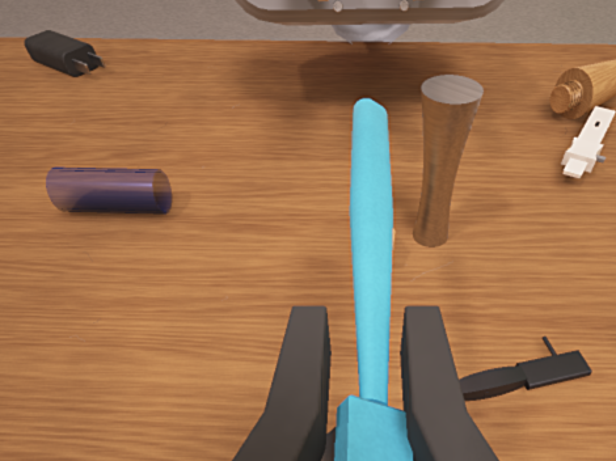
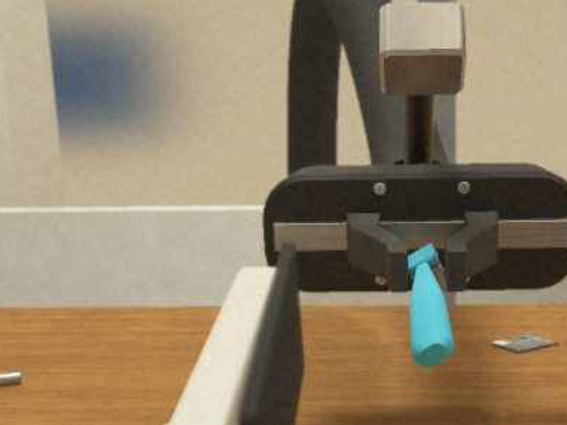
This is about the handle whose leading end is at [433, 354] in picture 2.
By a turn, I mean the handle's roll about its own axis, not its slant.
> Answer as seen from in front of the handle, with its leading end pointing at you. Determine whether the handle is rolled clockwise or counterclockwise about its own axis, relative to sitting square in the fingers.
counterclockwise
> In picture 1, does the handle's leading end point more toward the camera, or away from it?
away
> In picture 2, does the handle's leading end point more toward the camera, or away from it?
toward
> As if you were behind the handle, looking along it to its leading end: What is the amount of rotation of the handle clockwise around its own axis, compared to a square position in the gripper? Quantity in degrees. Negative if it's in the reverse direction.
30
